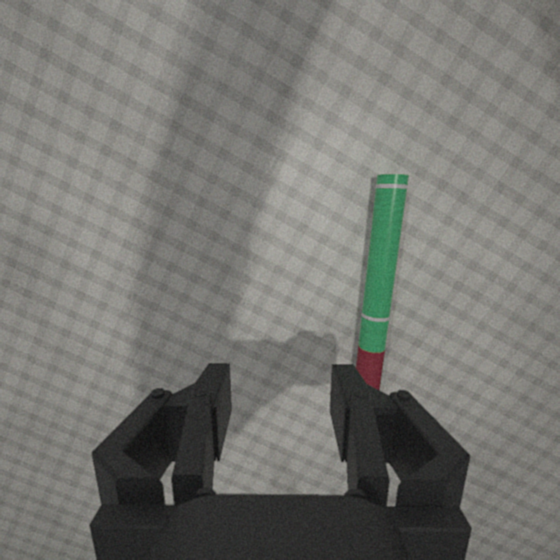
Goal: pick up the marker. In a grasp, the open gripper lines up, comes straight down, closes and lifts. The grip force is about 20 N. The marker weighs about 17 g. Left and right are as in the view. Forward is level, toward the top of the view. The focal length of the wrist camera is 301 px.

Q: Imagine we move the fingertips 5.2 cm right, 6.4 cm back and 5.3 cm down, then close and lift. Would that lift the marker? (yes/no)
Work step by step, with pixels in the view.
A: Open fingertips: (326, 424) and (392, 424)
Their height above the table: 0.7 cm
Way in: clear.
Between the pads: nothing. They close 0.6 cm to the side of it.
Answer: no
